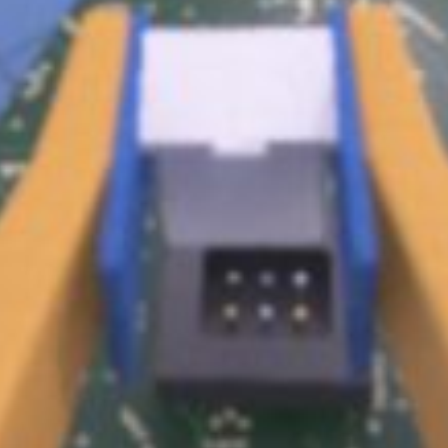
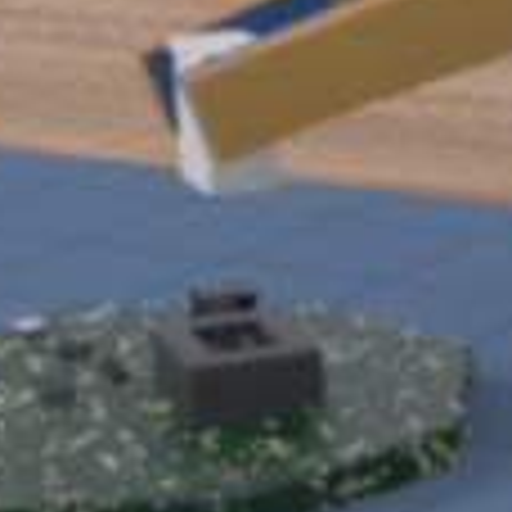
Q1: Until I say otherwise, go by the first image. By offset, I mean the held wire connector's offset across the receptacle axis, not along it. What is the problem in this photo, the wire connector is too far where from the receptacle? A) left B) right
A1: A
